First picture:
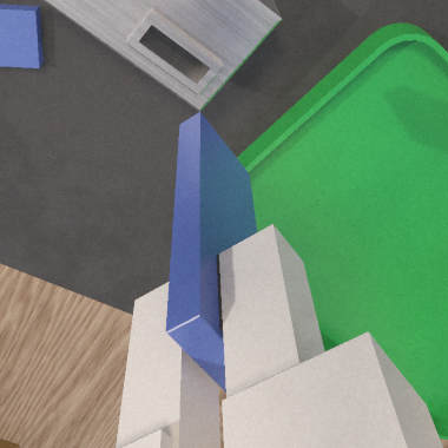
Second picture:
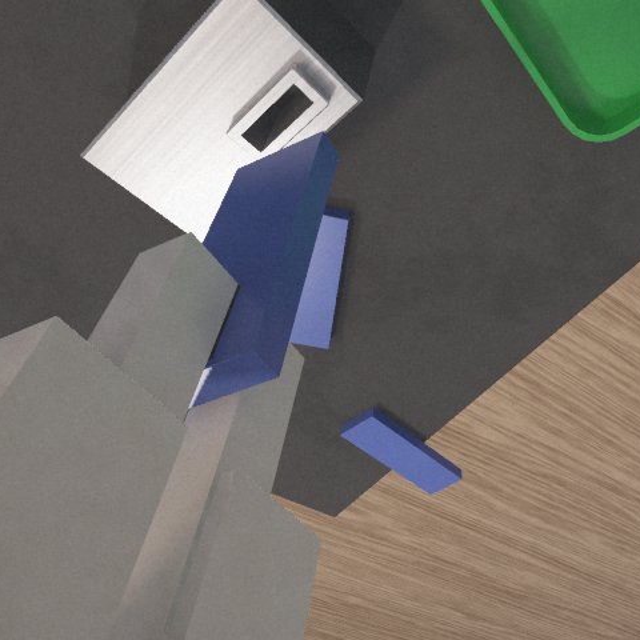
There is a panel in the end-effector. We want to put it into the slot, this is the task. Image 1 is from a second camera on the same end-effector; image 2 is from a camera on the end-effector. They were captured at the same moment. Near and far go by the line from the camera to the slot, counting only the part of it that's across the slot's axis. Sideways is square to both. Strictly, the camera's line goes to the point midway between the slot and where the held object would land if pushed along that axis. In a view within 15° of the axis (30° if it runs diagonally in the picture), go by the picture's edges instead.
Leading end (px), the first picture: (215, 149)
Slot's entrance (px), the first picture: (174, 55)
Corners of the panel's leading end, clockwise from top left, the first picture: (179, 124), (200, 111), (249, 173), (229, 185)
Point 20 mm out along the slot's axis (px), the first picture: (172, 79)
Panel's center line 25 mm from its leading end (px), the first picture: (217, 203)
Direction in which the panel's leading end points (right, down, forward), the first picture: [0.02, -0.46, 0.89]
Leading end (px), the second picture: (288, 161)
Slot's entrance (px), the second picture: (276, 119)
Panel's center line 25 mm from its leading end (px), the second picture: (265, 221)
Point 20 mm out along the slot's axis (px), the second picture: (261, 152)
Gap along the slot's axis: 42.6 mm
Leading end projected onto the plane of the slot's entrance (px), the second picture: (317, 86)
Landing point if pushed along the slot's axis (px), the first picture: (211, 86)
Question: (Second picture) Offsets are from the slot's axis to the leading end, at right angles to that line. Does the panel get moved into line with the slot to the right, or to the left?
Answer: left
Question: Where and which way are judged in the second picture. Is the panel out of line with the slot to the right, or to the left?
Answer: right
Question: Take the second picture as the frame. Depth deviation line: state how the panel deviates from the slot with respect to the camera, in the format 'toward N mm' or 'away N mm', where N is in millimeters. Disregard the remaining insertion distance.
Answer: toward 14.9 mm
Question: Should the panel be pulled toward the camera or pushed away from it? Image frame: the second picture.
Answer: pushed
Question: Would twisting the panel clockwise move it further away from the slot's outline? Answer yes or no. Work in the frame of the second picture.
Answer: Yes
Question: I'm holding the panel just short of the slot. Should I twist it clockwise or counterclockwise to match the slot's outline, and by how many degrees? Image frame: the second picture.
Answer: Counterclockwise, 16 degrees.
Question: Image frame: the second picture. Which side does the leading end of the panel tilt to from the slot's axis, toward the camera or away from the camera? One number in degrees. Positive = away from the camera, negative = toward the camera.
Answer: 0
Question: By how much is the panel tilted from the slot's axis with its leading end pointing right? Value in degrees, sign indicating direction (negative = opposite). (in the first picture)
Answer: 1
